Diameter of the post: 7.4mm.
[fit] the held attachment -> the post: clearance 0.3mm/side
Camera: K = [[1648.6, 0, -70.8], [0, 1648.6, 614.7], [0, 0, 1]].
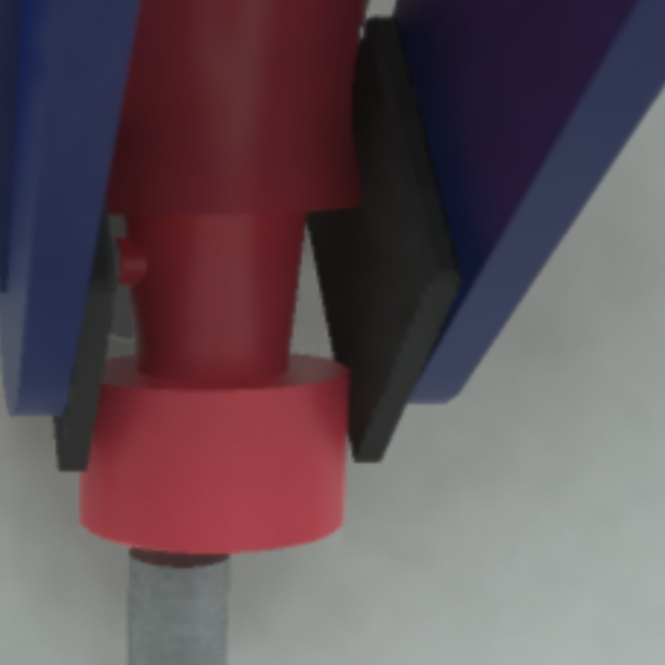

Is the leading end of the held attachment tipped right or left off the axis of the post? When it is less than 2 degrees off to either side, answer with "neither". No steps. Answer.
neither
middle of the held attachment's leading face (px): [209, 521]
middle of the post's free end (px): [179, 553]
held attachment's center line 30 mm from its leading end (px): [216, 83]
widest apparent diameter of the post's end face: 101 px
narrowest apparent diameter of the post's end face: 29 px
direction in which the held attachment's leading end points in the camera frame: [0.03, 0.96, 0.29]
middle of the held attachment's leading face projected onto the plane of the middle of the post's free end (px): [208, 556]
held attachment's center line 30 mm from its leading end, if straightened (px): [224, 83]
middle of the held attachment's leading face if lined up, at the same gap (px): [180, 518]
